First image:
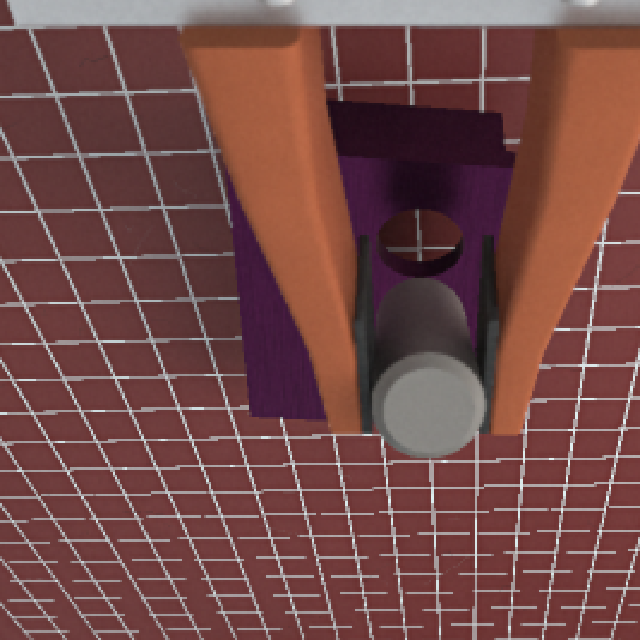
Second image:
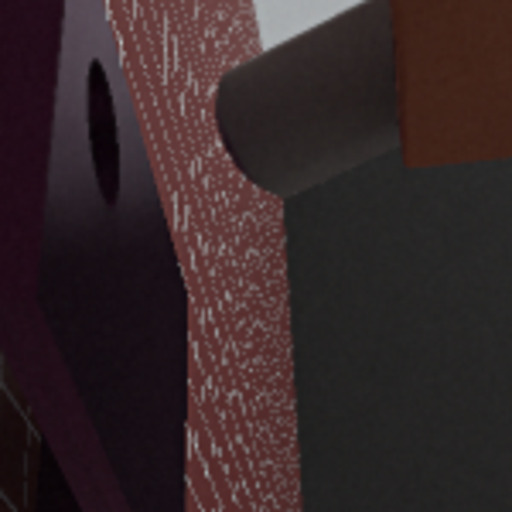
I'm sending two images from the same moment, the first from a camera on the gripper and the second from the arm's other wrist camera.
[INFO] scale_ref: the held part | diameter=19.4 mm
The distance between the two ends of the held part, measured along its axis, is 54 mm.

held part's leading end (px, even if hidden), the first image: (420, 318)
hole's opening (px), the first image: (420, 244)
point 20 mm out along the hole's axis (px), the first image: (419, 307)
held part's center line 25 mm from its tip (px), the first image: (423, 355)
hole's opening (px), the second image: (104, 133)
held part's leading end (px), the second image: (248, 138)
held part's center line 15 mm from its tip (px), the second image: (339, 94)
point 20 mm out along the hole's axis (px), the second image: (253, 117)
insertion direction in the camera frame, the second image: [-0.99, 0.10, -0.08]
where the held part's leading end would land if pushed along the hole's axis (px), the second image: (111, 152)
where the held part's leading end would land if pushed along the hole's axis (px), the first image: (420, 260)
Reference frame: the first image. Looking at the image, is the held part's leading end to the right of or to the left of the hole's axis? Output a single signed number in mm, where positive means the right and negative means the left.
0
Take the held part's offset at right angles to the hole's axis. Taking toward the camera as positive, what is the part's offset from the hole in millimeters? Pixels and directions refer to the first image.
-5 mm
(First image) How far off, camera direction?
5 mm too far from the camera.
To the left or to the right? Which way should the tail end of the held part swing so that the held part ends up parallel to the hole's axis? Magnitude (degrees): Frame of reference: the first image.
1° left
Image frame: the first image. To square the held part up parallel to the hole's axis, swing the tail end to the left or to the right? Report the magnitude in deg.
1° left
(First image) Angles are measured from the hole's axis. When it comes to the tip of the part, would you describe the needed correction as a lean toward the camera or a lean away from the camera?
Toward
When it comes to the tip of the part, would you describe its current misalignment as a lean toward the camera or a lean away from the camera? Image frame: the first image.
Away
